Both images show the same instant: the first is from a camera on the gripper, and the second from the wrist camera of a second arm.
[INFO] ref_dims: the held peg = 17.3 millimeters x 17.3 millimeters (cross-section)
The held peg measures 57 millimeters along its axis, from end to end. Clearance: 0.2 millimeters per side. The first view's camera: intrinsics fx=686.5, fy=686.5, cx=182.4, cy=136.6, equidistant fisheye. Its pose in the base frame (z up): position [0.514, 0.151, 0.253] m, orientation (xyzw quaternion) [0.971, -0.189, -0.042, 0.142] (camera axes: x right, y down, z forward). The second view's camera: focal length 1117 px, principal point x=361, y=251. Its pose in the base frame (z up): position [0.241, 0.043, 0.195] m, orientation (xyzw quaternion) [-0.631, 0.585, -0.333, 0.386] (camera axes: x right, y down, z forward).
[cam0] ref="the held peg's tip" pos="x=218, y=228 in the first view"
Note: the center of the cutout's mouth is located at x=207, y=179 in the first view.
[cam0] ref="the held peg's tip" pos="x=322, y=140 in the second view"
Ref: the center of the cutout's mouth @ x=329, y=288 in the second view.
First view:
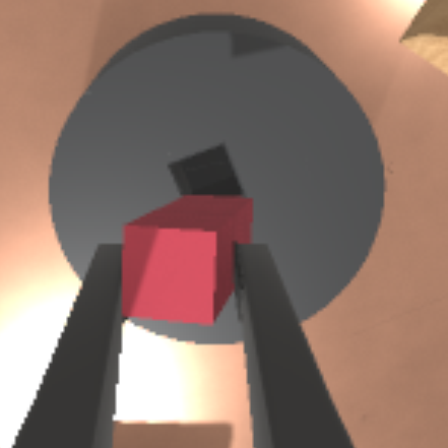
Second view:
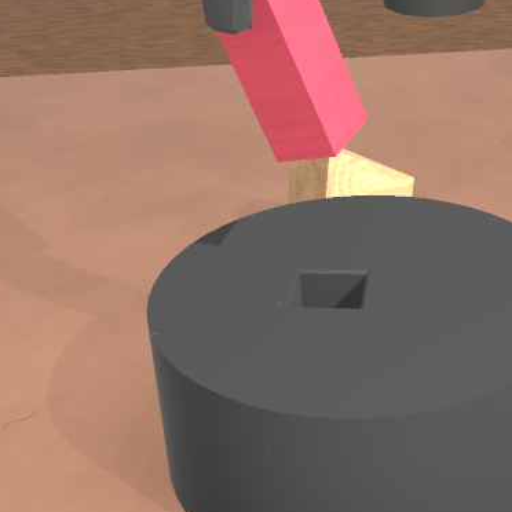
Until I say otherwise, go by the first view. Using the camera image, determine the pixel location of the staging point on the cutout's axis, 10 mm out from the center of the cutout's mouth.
x=207, y=191
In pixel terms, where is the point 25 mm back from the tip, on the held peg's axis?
x=200, y=245
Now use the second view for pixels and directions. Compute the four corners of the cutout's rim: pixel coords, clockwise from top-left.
x=299, y=270, x=366, y=271, x=359, y=307, x=289, y=305
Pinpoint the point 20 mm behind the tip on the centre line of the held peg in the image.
x=291, y=68
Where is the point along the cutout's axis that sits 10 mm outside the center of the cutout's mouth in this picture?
x=327, y=254
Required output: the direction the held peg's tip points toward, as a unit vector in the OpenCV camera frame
[0.35, 0.80, 0.49]
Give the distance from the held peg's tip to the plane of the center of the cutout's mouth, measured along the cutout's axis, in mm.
40.0 mm
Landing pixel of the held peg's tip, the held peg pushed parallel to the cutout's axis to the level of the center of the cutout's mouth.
x=330, y=282
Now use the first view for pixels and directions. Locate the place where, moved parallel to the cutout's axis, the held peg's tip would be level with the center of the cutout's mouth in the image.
x=216, y=176
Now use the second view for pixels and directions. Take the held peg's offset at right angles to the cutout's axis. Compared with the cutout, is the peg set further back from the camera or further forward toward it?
Further back
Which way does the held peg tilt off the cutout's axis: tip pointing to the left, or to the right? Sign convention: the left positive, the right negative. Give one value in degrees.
-19.0
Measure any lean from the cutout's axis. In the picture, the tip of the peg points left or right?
right
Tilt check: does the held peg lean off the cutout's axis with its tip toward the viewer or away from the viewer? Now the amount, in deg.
away, 1.6 deg
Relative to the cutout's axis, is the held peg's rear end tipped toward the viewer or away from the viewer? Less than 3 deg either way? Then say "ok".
ok
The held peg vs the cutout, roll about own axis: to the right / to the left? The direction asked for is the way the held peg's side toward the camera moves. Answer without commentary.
left
